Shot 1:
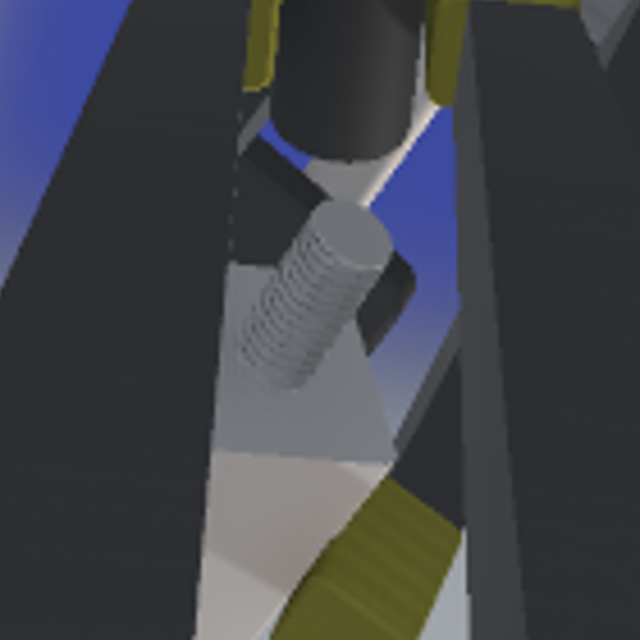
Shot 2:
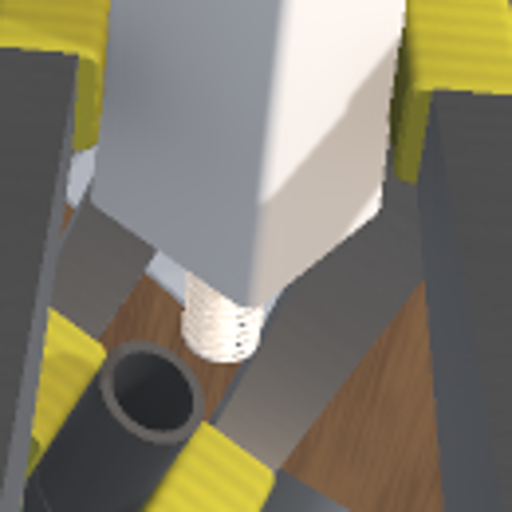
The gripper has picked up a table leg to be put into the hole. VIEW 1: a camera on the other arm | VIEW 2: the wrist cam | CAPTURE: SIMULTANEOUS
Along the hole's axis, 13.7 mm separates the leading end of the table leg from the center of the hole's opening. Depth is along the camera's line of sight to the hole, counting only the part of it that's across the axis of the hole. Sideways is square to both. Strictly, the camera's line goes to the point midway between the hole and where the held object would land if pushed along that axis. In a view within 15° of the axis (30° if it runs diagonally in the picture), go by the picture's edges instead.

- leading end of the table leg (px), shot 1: (353,231)
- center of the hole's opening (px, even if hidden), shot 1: (339,114)
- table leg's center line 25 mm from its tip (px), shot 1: (239,407)
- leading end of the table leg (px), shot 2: (220,335)
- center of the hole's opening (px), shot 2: (152,391)
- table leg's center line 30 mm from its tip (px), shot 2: (247,98)
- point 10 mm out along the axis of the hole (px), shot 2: (190,336)
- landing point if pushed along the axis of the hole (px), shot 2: (167,410)
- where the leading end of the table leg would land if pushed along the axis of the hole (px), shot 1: (368,110)
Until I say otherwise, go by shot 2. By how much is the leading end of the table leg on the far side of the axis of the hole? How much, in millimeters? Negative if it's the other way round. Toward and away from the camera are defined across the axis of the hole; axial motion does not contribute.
-1
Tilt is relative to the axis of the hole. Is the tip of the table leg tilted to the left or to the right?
The tip is tilted to the right.
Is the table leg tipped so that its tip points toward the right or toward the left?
Its tip points toward the right.
